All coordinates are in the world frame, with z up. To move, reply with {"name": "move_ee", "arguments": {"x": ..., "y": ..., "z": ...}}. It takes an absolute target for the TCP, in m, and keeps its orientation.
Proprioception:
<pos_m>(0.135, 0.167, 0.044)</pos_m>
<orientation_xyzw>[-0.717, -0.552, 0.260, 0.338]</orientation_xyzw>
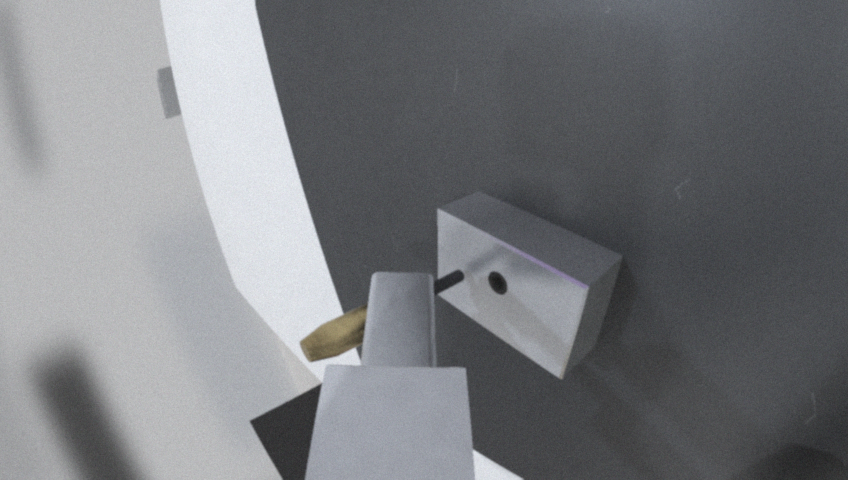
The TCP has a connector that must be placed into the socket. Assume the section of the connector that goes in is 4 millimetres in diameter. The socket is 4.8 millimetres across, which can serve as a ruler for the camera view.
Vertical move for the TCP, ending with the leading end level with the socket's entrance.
{"name": "move_ee", "arguments": {"x": 0.135, "y": 0.167, "z": 0.042}}
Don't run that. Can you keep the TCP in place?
{"name": "move_ee", "arguments": {"x": 0.135, "y": 0.167, "z": 0.044}}
